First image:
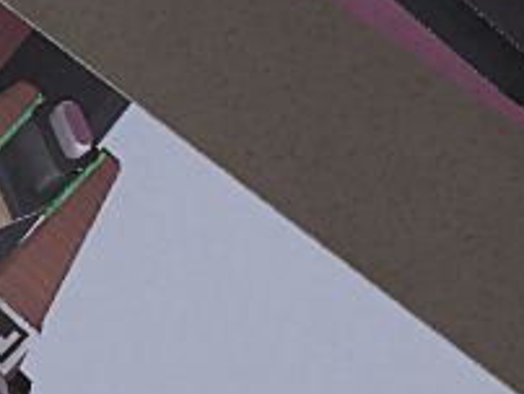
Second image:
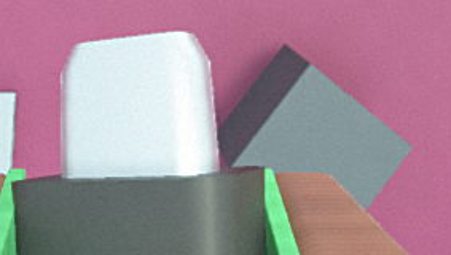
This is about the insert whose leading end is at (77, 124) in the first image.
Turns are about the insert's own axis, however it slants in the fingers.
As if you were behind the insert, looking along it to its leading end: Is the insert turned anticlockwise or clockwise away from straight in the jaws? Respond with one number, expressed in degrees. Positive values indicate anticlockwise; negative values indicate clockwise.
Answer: 26.7
